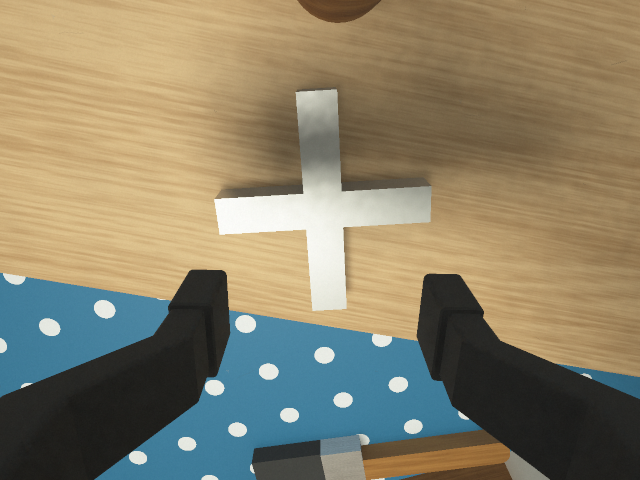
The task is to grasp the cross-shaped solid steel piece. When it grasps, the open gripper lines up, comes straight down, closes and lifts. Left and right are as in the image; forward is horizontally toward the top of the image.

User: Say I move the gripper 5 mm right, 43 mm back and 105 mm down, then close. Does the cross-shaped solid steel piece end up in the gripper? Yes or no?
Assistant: Yes

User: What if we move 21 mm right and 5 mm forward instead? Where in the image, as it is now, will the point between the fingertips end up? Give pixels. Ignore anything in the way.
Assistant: (400, 290)

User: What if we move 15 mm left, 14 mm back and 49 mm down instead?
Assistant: (284, 272)

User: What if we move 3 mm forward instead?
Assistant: (326, 297)

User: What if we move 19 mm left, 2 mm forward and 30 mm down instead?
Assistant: (268, 256)

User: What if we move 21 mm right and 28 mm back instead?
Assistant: (390, 383)

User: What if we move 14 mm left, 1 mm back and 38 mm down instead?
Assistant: (285, 254)
